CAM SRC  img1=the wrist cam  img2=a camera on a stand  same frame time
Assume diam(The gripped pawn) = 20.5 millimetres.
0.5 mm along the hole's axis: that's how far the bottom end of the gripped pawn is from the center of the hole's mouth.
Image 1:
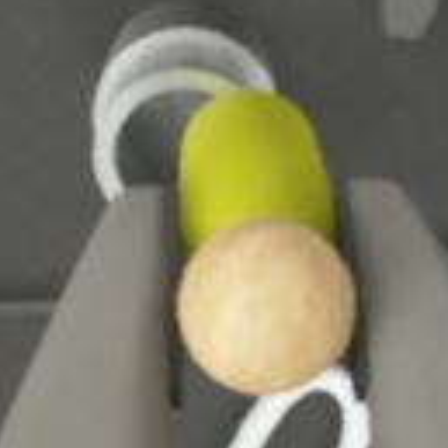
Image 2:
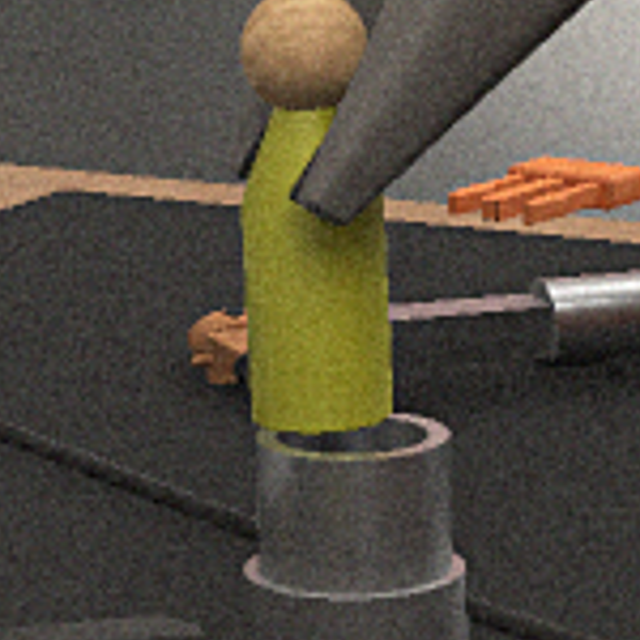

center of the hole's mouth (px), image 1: [184, 156]
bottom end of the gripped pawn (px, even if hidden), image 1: [248, 152]
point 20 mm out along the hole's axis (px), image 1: [181, 204]
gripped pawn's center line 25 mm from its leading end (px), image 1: [255, 208]
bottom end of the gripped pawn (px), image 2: [322, 416]
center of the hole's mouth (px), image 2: [352, 434]
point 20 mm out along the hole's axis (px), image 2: [350, 298]
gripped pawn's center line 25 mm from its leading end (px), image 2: [314, 248]
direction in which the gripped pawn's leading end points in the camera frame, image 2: [0.05, 0.98, 0.17]
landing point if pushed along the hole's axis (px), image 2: [322, 419]
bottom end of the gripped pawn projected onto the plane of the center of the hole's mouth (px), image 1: [248, 151]
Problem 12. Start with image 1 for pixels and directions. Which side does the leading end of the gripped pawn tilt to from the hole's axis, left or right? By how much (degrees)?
0.2° right
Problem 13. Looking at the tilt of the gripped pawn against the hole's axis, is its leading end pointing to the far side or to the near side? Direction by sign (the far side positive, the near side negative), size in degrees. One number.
2.0
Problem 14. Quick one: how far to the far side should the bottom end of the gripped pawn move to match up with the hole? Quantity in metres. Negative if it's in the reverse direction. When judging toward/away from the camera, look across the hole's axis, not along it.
0.0005
